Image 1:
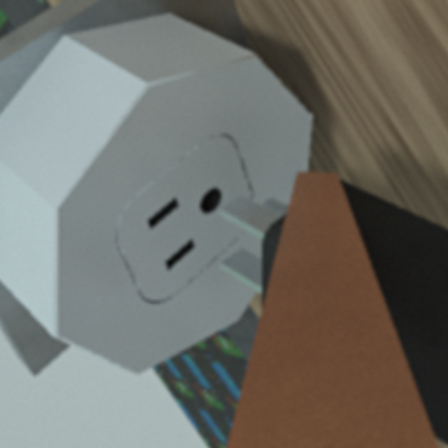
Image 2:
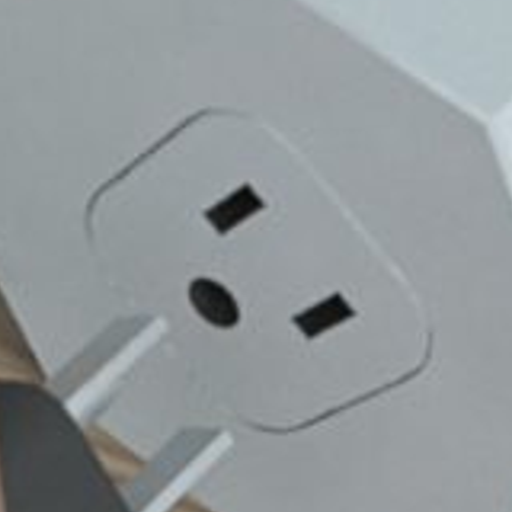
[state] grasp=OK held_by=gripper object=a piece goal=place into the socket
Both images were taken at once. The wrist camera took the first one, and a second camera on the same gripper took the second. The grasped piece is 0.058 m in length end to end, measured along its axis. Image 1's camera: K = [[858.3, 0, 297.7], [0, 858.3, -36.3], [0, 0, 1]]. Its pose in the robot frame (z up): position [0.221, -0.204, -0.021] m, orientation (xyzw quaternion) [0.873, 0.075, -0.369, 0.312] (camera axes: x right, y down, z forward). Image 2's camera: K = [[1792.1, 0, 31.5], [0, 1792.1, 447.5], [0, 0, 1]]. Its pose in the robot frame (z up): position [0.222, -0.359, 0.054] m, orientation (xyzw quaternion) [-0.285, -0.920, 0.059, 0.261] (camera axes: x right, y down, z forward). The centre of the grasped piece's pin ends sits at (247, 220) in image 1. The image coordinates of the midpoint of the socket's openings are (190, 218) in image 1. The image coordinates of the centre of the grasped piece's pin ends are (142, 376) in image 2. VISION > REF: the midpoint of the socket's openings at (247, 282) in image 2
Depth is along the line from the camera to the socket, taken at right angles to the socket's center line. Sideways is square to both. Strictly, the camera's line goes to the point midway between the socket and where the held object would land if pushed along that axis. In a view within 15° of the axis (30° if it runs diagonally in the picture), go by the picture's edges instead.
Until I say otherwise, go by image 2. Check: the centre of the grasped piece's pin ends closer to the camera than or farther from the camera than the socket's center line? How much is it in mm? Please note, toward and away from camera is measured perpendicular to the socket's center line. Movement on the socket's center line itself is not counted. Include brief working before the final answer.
Image 2: tip at (142, 376), socket at (247, 282)
Image 1: tip at (247, 220), socket at (190, 218)
Let g be the gap along the axis, d the offset away from image 2's camera, and s the offset to the right in image 2
s ≈ -0.8 mm
In image 2 it looks 13.0 mm out along the axis: 0.78 g + 0.63 d = 13.0
In image 1 it looks -6.4 mm across the axis (down is positive): -0.97 d - 0.24 s = -6.4
Solving: g = 11.2 mm, d = 6.8 mm
So: 6.8 mm farther

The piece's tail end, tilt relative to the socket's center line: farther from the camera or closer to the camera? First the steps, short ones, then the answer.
If it were straight, the piece would be seen about 56° from end-on
It's seen about 60° from end-on
Its tail end leans 60 - 56 = 4° farther from the camera, so its tip points closer to the camera
So: Farther

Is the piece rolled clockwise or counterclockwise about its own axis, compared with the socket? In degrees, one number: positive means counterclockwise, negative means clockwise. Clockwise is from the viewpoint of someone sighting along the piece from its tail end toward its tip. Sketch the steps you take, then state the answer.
Across its tip, its midline runs from (106, 314) to (178, 436)
Matched to the socket, that would run from (94, 318) to (191, 434)
So it's rolled about 18° clockwise
So: -18
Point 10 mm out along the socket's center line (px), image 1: (220, 239)
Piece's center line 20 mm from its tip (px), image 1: (321, 260)
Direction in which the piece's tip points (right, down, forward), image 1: [-0.75, -0.21, 0.62]
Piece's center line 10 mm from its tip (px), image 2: (73, 442)
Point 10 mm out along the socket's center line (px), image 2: (186, 344)
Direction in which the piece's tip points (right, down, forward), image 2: [0.66, -0.62, 0.43]
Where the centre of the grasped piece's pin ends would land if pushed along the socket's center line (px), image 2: (210, 308)
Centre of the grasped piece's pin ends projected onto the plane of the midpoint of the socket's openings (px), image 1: (213, 197)
